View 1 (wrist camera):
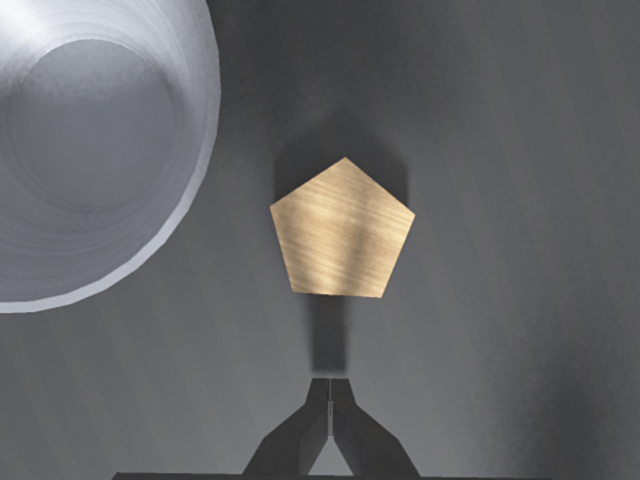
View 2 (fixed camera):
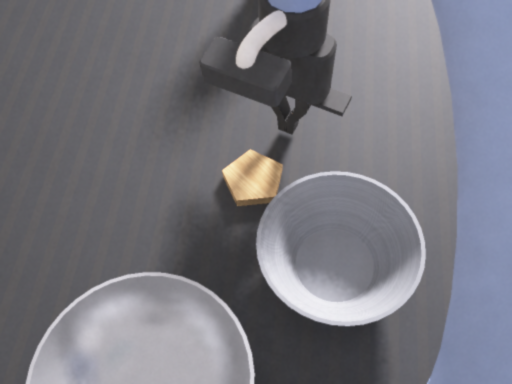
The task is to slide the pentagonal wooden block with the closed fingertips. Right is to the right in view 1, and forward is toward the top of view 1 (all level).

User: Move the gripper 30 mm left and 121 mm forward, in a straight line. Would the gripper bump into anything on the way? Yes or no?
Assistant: Yes
